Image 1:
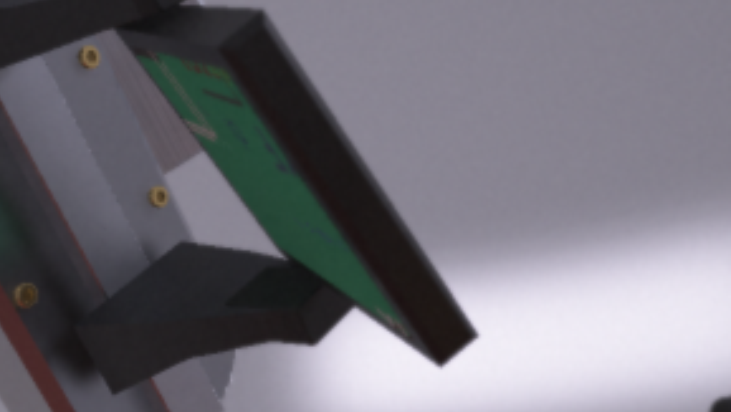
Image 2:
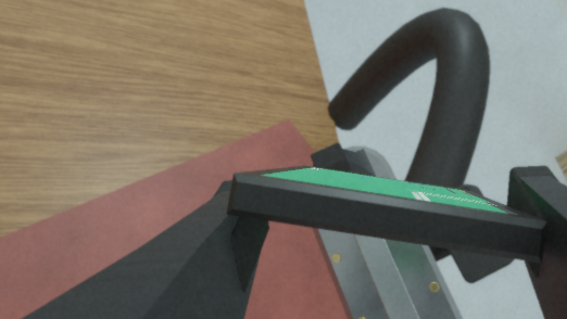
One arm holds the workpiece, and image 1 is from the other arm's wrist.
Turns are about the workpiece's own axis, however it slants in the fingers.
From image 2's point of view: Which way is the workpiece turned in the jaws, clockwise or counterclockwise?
clockwise

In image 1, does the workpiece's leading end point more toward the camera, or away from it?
toward

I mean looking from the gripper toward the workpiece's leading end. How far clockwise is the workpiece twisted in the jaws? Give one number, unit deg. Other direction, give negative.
+11
